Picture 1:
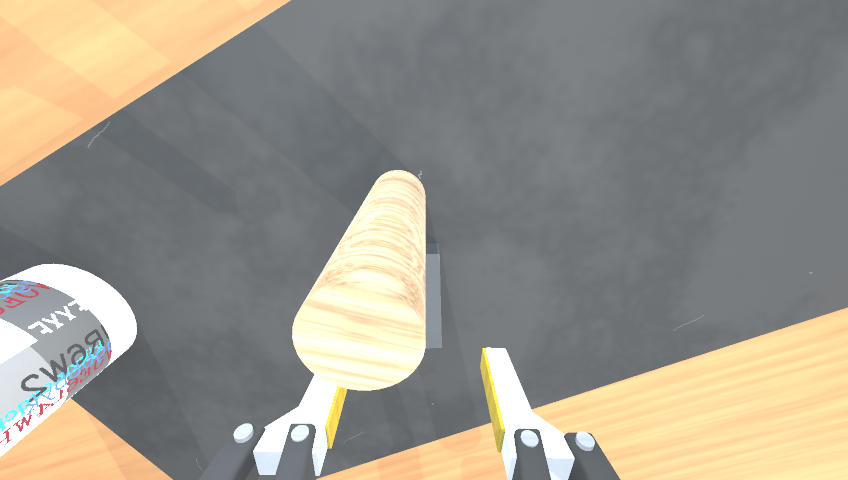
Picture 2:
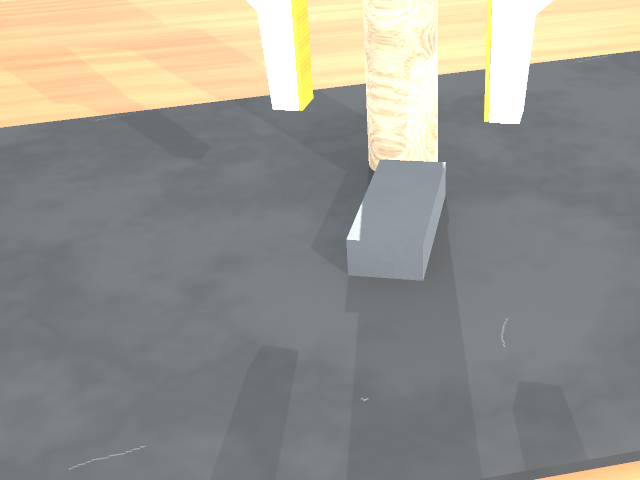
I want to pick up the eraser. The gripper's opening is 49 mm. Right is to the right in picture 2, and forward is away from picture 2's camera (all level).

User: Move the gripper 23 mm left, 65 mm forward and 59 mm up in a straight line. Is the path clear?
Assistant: No.
